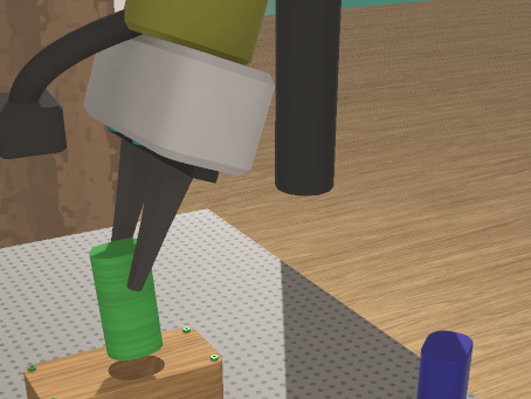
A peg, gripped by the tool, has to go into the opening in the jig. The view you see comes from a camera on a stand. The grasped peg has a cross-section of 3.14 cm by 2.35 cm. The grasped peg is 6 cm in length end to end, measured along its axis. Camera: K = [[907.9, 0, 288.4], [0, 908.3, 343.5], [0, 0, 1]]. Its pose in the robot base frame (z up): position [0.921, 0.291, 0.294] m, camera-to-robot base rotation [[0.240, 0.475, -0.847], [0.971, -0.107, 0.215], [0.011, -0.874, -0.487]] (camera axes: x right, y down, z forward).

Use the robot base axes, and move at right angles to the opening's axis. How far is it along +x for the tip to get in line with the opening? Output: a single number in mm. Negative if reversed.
0

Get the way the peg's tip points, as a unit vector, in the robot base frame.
[0.04, 0.07, -1.00]

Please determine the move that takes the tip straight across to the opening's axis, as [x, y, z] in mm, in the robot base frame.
[-0.1, 0.0, 0.0]

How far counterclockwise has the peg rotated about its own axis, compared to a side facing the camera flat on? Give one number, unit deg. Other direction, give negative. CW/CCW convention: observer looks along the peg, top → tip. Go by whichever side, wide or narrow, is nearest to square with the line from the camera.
17

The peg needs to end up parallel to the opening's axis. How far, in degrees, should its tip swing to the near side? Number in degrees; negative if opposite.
-2

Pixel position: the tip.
[135, 348]

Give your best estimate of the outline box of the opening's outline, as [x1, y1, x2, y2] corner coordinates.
[108, 355, 164, 380]

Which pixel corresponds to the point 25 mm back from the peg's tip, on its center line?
[128, 308]

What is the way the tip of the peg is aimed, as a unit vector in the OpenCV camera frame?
[0.06, 0.88, 0.47]

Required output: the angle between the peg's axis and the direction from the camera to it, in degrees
63

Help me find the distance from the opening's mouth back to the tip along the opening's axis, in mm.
12

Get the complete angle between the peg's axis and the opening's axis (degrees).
4

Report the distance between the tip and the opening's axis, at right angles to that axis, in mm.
0
